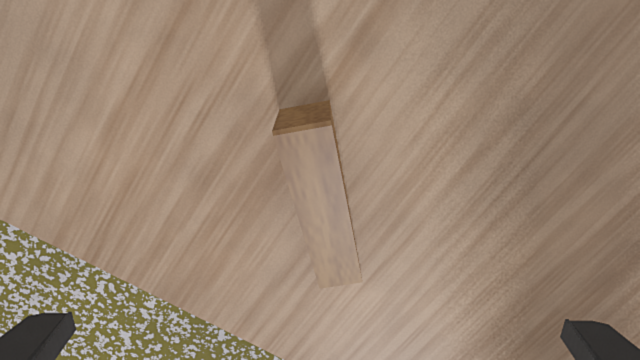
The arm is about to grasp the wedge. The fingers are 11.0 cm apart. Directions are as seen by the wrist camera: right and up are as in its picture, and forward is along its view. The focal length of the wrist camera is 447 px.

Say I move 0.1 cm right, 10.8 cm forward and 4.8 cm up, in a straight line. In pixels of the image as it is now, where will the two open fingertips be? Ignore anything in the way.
[202, 145] and [438, 149]

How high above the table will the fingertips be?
-0.7 cm

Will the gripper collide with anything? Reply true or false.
true
